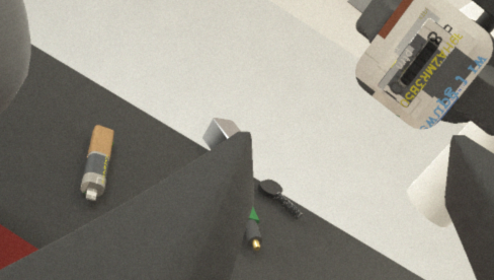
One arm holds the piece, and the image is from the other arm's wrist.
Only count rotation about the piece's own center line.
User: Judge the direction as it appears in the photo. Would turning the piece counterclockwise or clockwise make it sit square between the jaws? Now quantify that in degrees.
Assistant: 0 deg
